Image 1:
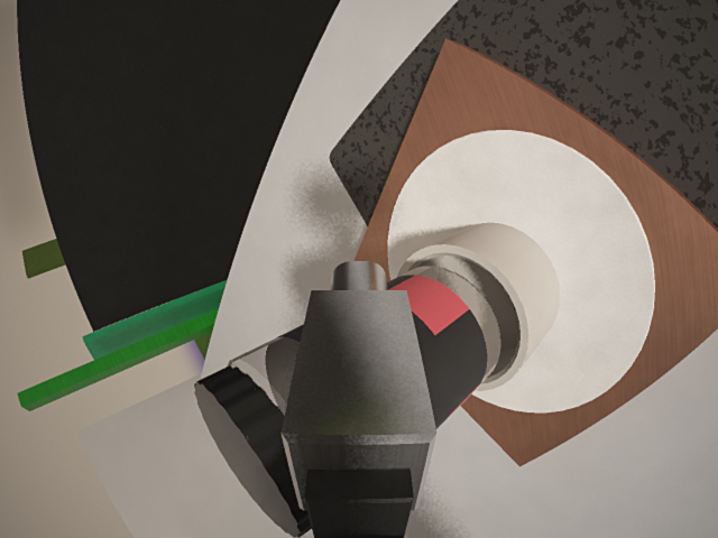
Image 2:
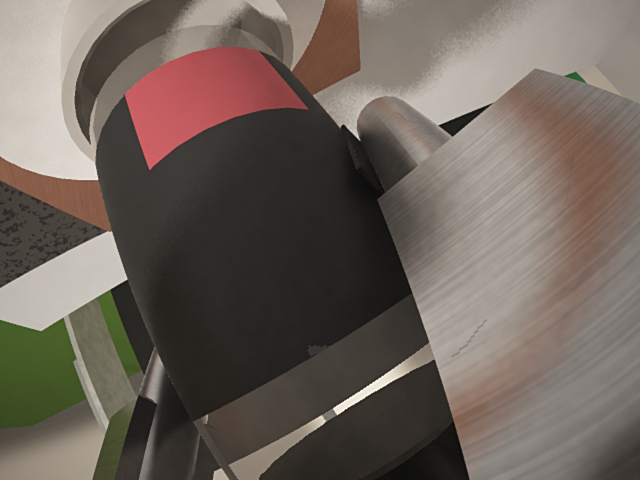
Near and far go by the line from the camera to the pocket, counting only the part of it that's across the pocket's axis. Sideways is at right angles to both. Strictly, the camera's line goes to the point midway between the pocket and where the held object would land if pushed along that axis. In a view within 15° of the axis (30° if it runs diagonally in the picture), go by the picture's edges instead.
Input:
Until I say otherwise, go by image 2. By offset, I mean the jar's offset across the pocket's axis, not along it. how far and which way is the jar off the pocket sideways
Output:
2.4 mm left
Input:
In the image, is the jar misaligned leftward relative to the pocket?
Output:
Yes
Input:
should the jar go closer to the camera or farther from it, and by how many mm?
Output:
closer to the camera, 1.1 mm
